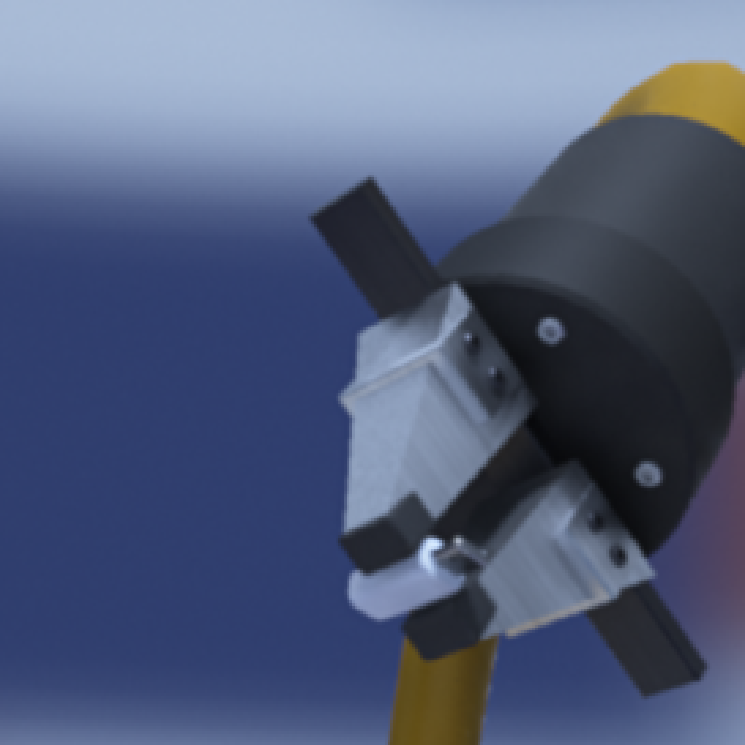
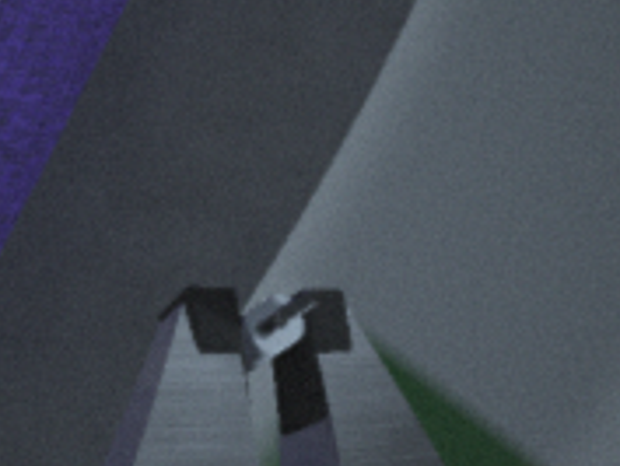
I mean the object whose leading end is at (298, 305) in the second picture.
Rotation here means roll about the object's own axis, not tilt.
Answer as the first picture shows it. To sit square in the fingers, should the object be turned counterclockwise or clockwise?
clockwise

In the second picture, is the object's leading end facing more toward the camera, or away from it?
toward

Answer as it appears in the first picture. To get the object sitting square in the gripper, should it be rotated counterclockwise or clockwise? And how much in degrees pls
28.1° clockwise

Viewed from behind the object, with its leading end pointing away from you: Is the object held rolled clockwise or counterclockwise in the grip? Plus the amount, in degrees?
28.1° clockwise
